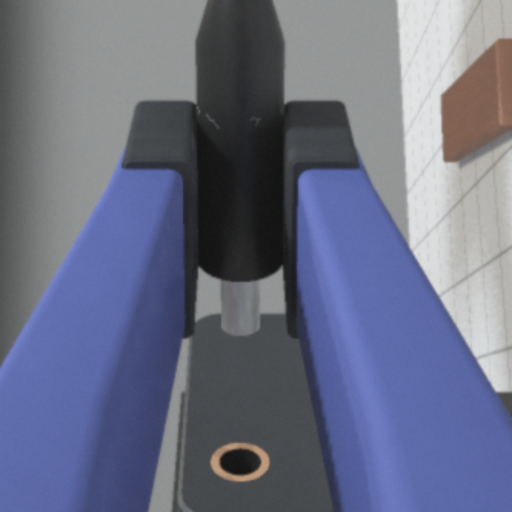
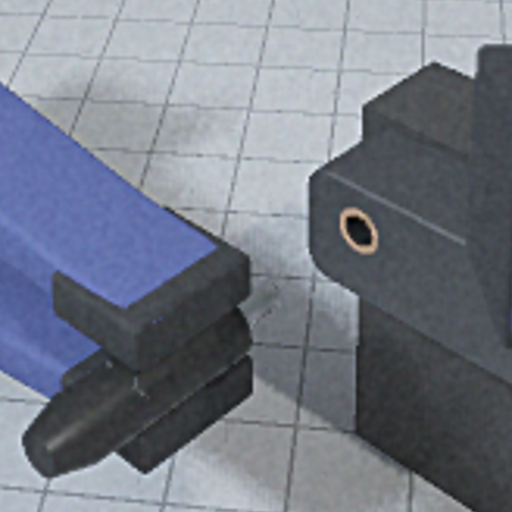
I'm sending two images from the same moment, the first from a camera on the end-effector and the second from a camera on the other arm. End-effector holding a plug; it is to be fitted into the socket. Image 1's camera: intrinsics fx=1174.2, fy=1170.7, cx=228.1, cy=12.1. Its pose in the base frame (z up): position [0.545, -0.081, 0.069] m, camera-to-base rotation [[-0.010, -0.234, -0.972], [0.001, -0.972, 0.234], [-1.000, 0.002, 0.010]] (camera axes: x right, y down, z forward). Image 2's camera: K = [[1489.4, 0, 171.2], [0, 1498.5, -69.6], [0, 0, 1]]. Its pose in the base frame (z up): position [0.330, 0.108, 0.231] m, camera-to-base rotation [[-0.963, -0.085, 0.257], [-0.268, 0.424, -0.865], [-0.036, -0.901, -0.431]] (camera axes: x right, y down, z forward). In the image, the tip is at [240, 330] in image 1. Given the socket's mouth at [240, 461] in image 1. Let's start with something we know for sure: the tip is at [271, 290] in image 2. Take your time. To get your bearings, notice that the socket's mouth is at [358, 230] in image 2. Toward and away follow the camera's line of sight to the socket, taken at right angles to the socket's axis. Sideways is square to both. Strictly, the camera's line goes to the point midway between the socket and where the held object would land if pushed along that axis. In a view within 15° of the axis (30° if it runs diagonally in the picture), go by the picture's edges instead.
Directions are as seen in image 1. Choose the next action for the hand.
It's lined up and straight, so push it straight in.
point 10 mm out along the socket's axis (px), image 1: [240, 403]
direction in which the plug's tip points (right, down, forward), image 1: [0.00, 0.96, 0.29]
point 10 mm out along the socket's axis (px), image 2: [321, 257]
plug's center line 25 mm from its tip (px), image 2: [163, 367]
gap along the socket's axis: 22.3 mm
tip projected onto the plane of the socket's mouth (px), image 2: [357, 230]
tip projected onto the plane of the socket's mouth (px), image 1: [240, 463]
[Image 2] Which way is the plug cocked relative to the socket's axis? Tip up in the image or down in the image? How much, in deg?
0°
